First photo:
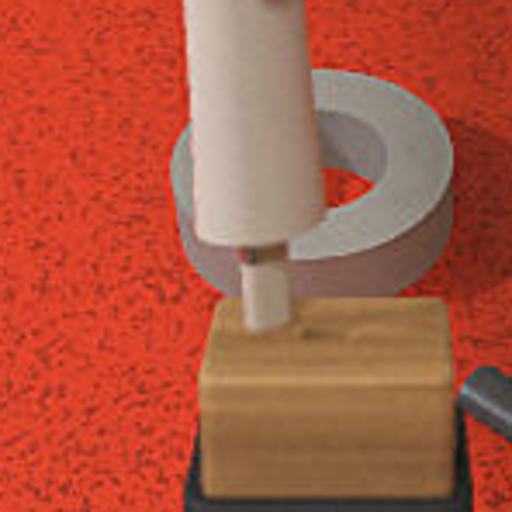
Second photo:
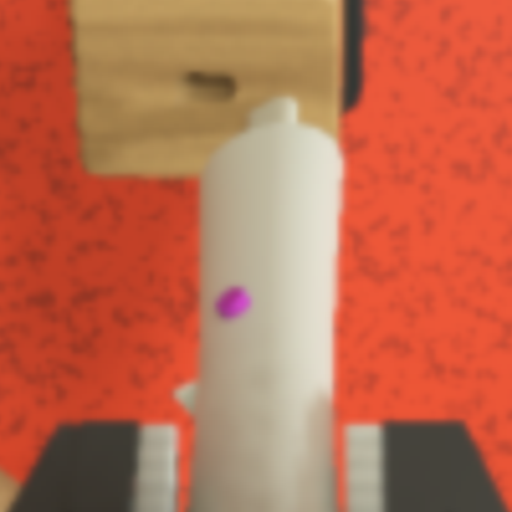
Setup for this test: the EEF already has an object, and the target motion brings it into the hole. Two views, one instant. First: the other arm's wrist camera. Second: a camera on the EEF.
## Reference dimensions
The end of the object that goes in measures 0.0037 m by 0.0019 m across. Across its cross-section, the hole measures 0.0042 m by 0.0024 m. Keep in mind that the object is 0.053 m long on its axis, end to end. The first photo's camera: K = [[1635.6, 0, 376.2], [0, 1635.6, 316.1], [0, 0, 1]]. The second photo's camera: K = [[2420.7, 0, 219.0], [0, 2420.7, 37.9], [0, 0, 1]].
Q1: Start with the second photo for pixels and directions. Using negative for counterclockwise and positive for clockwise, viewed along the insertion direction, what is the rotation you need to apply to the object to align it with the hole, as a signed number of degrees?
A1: +32°

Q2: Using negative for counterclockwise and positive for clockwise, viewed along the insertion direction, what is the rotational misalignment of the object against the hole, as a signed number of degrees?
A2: -32°
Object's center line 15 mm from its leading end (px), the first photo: (254, 129)
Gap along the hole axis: 0.0003 m
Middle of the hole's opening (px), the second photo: (205, 87)
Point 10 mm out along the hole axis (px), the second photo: (194, 180)
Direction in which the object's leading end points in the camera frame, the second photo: [0.03, -0.48, 0.87]
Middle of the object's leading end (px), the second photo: (272, 113)
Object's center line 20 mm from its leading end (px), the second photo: (267, 285)
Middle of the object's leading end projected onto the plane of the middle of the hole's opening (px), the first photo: (269, 324)
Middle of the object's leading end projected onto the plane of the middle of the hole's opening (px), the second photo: (272, 111)

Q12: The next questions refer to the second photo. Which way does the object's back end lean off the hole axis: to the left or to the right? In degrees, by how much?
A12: 2 degrees right

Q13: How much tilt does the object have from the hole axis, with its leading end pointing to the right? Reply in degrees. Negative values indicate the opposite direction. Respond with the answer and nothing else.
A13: -2

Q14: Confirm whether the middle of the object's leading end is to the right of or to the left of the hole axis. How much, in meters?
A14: 0.0046 m right
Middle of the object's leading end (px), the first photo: (269, 321)
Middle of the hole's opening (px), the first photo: (329, 334)

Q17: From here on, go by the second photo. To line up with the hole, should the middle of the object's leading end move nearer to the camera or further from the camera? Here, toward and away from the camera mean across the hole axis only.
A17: Nearer

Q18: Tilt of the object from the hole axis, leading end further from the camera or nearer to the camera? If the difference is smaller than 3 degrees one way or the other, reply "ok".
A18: Further

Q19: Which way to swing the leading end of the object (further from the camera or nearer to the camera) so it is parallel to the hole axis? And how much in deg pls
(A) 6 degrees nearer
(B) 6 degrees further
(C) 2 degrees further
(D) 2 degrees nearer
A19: A

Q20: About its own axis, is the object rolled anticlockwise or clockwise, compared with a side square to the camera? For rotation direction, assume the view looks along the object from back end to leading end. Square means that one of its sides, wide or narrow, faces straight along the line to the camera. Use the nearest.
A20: Anticlockwise
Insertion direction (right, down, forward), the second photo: [0.07, -0.57, 0.82]

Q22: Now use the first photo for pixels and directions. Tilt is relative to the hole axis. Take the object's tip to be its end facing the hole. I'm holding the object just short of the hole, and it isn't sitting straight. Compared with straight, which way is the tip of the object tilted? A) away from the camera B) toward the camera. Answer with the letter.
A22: A
